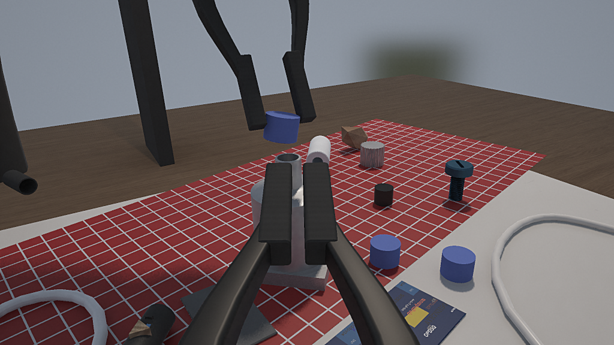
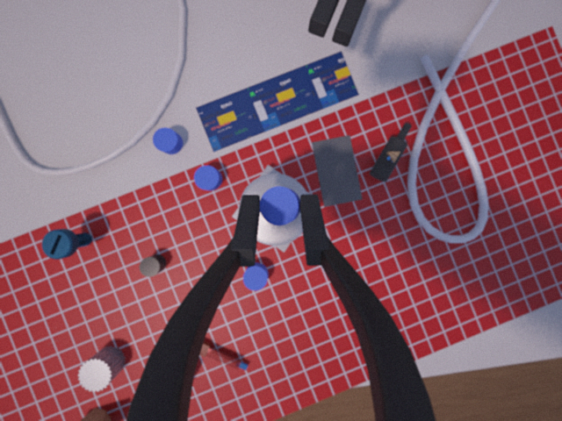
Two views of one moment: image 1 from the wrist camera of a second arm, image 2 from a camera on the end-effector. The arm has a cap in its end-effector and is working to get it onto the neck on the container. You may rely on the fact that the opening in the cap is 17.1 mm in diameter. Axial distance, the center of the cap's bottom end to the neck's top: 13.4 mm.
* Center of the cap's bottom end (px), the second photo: x=283, y=205
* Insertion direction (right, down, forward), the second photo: [-0.02, 0.01, 1.00]
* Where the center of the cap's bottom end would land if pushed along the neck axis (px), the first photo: x=281, y=160
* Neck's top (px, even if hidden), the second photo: x=274, y=210

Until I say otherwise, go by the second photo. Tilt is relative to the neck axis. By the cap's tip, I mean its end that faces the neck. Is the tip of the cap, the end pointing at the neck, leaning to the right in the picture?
Yes

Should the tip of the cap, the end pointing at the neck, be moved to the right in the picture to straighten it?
No
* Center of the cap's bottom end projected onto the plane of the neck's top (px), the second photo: x=283, y=205

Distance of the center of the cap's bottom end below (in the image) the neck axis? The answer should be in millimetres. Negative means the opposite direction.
-3
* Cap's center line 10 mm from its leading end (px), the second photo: x=280, y=205
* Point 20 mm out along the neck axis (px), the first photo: x=286, y=125
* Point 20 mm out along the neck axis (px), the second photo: x=273, y=210
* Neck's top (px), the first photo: x=288, y=157
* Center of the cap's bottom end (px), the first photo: x=279, y=139
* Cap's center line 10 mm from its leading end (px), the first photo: x=282, y=122
